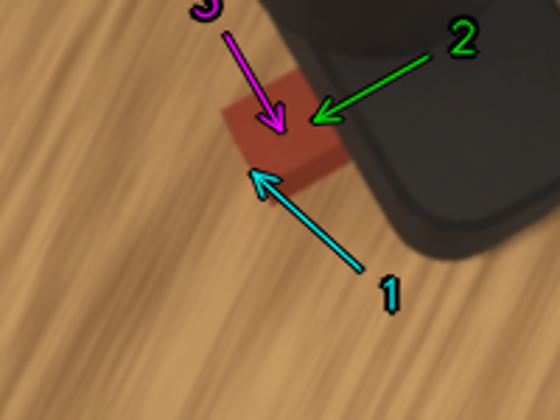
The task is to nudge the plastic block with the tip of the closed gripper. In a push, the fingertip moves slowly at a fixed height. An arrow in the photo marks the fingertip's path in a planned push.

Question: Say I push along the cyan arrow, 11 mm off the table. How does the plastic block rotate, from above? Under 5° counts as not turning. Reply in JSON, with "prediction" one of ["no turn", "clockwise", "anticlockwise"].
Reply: {"prediction": "clockwise"}
